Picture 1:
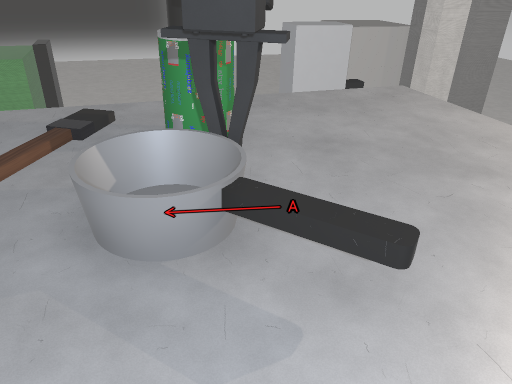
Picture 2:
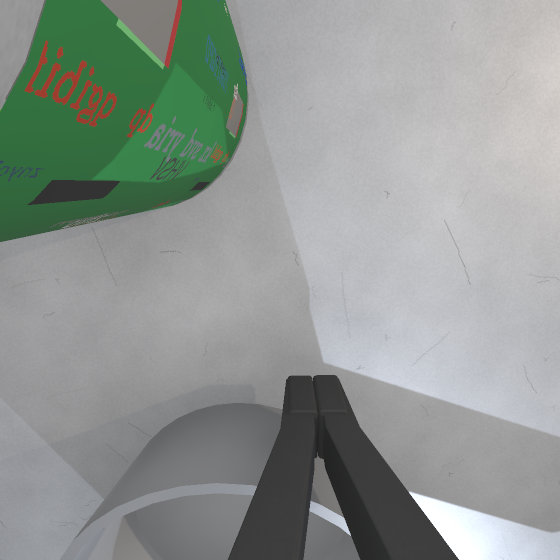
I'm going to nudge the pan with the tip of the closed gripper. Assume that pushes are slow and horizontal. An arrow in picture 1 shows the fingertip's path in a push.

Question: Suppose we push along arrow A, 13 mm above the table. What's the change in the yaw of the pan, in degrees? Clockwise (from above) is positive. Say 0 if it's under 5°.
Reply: 15
